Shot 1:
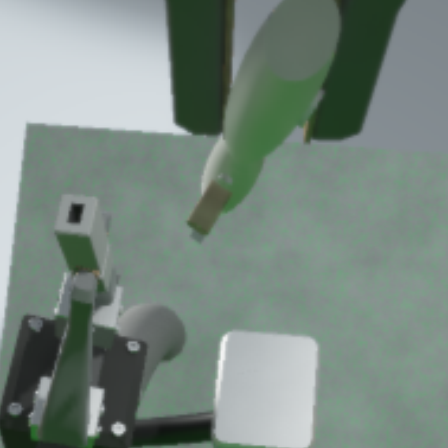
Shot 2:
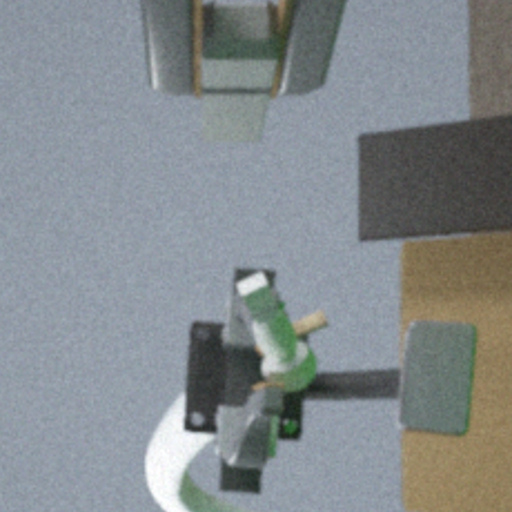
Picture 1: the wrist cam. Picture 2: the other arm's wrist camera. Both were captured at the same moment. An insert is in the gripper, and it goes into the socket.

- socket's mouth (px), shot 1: (75, 213)
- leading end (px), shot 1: (201, 230)
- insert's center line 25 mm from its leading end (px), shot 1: (228, 177)
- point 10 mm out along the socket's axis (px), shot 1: (64, 179)
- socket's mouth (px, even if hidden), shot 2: (230, 121)
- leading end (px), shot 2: (251, 283)
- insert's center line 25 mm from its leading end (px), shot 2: (274, 333)
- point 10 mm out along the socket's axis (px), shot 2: (227, 149)
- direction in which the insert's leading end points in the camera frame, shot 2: [-0.29, -0.28, -0.91]
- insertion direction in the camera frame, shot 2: [0.00, -0.06, -1.00]
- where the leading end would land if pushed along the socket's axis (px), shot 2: (253, 278)
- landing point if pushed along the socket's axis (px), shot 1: (201, 242)

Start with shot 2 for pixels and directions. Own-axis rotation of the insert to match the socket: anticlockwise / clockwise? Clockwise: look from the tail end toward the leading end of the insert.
anticlockwise

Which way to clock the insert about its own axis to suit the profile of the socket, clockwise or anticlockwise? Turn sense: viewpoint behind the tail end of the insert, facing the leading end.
anticlockwise

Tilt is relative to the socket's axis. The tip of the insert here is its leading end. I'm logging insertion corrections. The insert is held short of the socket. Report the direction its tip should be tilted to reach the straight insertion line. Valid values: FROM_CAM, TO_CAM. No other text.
TO_CAM

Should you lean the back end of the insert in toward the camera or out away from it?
away

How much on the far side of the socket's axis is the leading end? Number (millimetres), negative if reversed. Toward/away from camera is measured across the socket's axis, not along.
-26.7

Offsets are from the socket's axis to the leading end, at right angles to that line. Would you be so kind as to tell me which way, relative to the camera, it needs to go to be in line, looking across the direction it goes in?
Away from the camera

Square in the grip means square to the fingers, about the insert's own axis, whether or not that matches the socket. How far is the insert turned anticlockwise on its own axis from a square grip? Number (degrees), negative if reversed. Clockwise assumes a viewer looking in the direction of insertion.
-28

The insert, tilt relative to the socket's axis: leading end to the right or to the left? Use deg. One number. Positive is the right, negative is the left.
-19

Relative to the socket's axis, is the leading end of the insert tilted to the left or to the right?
left

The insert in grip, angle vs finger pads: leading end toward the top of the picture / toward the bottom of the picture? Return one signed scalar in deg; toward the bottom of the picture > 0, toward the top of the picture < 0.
-12

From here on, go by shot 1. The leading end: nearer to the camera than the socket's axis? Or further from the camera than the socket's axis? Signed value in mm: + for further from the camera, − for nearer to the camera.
-12.0

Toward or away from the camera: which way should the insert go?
Away from the camera
